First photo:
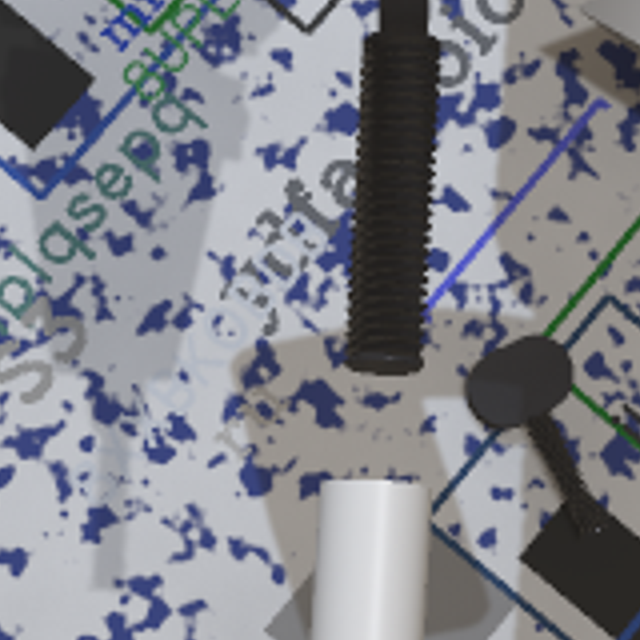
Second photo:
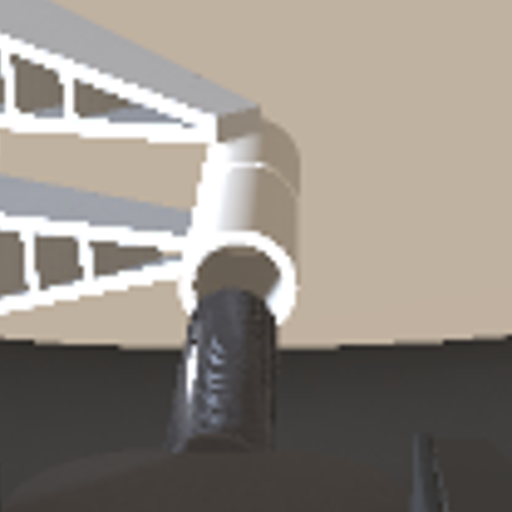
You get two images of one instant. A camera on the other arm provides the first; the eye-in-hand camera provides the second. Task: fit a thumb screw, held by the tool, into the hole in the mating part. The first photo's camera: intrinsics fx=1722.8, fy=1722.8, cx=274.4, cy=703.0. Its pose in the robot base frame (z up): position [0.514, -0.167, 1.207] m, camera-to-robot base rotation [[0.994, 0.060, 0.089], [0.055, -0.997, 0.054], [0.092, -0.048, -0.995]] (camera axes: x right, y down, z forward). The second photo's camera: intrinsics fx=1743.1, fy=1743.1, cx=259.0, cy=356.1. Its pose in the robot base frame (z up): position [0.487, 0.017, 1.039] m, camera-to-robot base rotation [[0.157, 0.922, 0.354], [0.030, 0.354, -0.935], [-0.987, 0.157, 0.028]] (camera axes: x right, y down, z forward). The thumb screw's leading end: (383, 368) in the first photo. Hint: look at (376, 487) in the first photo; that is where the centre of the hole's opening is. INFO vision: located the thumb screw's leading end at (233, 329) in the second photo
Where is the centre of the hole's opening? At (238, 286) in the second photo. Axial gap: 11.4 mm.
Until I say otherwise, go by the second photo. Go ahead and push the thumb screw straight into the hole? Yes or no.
Yes. It's lined up and straight, so slide it straight in.
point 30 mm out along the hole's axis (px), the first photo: (395, 175)
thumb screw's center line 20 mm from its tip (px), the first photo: (395, 160)
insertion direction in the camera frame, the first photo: [-0.06, 1.00, 0.00]
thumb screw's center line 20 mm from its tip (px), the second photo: (222, 420)
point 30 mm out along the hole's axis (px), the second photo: (222, 413)
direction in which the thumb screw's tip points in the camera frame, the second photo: [0.03, -0.36, 0.93]
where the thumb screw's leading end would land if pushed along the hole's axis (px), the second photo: (238, 286)
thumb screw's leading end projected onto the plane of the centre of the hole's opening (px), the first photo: (375, 487)
